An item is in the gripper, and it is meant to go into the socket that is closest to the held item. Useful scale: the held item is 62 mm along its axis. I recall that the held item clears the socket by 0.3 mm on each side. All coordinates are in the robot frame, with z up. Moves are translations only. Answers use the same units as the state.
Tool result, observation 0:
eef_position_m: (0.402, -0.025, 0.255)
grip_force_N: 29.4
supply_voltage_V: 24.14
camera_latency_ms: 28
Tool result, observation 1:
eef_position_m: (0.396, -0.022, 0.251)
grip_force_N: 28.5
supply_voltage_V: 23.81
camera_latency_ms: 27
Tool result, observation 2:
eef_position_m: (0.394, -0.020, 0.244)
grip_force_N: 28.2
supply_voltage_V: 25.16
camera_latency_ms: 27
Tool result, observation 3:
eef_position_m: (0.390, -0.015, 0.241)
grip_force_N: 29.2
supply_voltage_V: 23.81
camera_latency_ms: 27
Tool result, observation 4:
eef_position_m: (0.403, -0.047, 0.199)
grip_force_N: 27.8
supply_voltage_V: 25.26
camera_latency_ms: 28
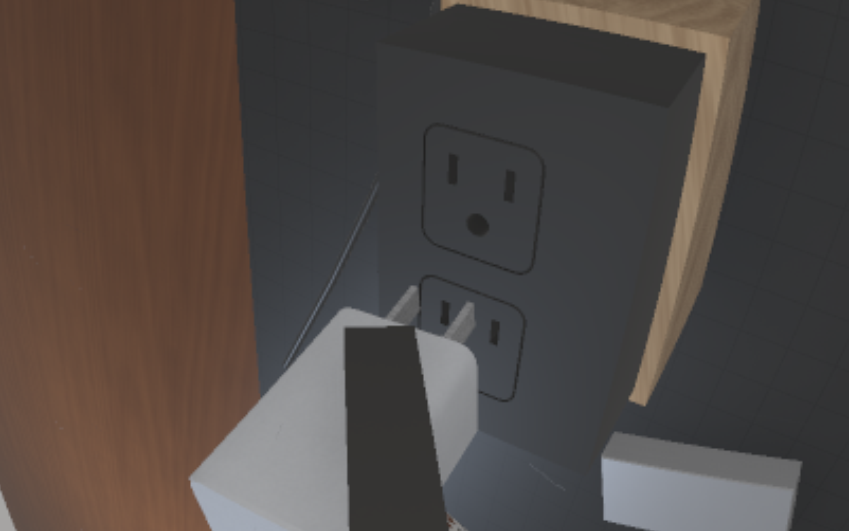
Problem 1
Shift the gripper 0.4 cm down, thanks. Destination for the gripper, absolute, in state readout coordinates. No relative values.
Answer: (0.403, -0.047, 0.195)
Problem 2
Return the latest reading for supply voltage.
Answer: 25.26 V
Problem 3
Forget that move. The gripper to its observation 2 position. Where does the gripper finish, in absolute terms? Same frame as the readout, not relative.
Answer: (0.394, -0.020, 0.244)
